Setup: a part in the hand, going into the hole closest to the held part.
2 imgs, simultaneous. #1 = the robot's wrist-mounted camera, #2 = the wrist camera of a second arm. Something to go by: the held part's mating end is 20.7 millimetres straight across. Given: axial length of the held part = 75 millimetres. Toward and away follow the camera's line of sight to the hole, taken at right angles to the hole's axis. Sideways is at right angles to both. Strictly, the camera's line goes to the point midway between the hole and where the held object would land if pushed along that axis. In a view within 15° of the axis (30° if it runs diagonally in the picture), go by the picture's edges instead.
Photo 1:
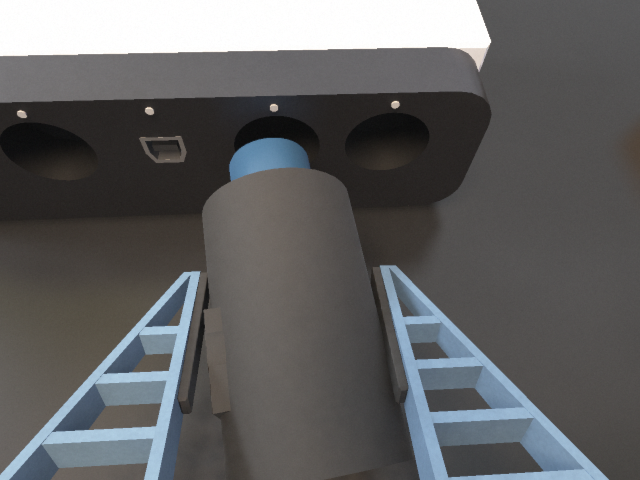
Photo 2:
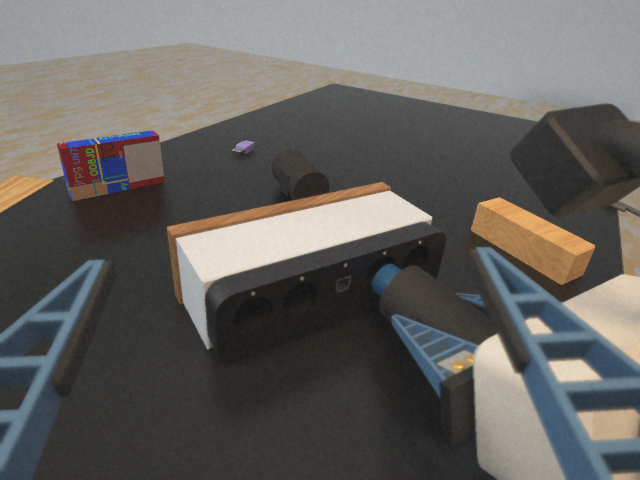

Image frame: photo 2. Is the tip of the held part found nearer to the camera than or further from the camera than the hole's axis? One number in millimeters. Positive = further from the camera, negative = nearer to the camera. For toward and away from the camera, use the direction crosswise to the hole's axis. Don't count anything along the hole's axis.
-1.4

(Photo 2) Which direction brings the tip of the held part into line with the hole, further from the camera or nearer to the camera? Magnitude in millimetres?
Further, 1.4 mm

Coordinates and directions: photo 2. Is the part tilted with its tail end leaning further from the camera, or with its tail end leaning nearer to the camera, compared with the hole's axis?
Further

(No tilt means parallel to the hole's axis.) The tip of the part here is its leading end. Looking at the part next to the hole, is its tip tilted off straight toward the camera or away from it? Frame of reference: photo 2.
Its tip is tilted off toward the camera.

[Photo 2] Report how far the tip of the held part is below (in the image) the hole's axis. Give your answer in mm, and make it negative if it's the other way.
1.9

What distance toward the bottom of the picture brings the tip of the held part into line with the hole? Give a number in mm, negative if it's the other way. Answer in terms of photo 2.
-1.9
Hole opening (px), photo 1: [277, 146]
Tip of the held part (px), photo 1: [268, 161]
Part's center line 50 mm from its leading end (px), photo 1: [300, 349]
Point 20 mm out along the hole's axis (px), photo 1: [278, 209]
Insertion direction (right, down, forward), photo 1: [-0.06, -0.86, 0.50]
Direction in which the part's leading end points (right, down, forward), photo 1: [-0.18, -0.89, 0.42]
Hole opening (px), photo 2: [381, 271]
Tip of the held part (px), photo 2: [383, 277]
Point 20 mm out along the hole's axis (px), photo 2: [401, 289]
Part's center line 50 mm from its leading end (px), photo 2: [446, 326]
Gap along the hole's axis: 4.7 mm
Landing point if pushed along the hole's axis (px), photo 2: [378, 273]
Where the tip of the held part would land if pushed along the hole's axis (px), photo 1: [268, 148]
